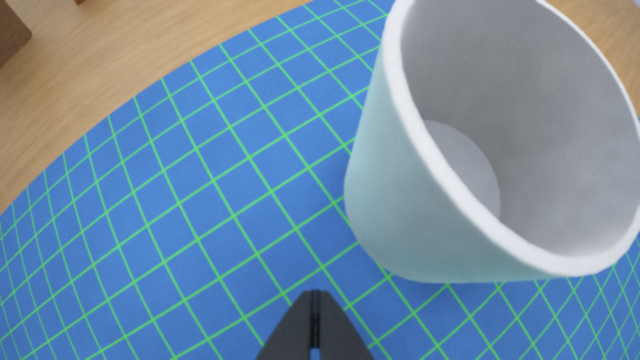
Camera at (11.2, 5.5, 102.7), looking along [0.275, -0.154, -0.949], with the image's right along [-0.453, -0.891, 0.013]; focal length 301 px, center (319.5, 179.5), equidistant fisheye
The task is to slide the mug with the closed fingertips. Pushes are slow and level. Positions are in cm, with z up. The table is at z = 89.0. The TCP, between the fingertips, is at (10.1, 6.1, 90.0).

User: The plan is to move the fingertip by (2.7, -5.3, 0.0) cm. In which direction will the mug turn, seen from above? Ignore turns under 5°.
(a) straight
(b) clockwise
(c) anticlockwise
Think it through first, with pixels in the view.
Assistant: The push goes from (315, 307) to (392, 195).
In the view, it goes mostly up.
The center of mass is at (477, 166). Projected to the push's height, it's at (448, 188).
The push's line passes left of the center of mass.
Pushing up, left of the center of mass, turns it clockwise.
Answer: b

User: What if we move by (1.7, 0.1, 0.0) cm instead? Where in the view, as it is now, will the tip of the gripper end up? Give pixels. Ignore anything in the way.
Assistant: (294, 271)
